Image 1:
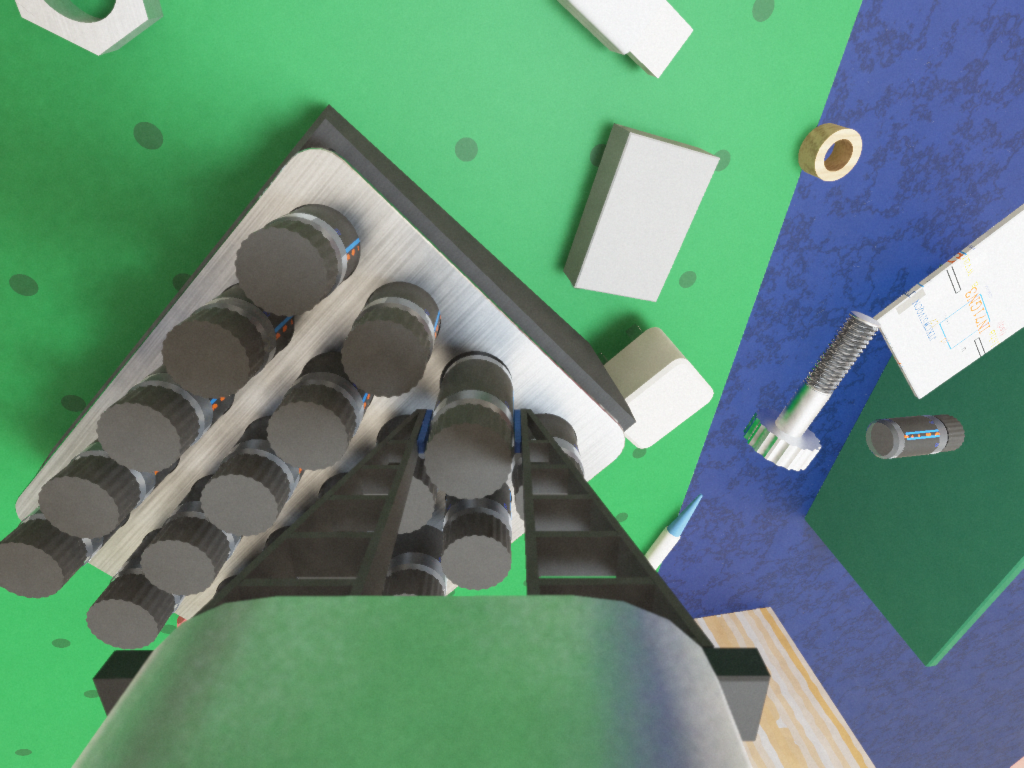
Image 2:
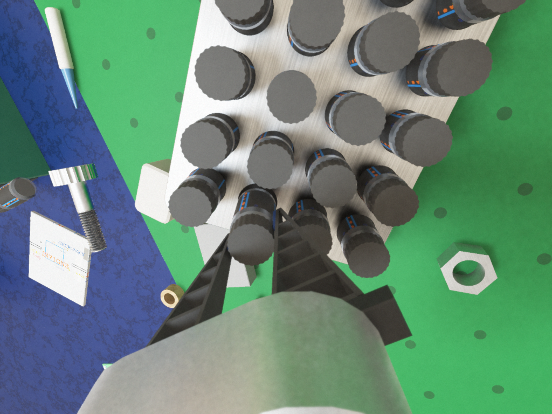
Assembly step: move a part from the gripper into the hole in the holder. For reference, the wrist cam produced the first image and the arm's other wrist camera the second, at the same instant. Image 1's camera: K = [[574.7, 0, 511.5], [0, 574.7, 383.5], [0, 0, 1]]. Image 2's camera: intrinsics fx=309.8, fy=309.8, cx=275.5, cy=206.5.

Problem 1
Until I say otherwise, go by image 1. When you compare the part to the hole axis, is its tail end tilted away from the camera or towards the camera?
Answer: towards

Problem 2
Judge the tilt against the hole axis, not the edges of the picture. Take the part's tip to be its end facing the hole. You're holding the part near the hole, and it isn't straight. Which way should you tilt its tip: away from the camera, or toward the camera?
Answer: toward

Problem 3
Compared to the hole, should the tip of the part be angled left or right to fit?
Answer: Left.

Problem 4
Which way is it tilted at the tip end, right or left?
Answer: right
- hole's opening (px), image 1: (476, 385)
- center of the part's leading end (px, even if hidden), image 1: (477, 386)
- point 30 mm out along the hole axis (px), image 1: (473, 425)
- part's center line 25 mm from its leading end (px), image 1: (473, 418)
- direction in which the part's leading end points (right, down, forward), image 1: [0.00, -0.38, 0.92]
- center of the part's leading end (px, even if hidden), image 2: (256, 205)
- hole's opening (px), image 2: (257, 202)
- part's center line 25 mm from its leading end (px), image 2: (254, 221)
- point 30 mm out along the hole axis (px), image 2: (252, 221)
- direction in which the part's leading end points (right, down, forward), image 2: [0.00, -0.38, 0.92]
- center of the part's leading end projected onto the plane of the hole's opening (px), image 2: (257, 203)
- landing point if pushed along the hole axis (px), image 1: (478, 383)
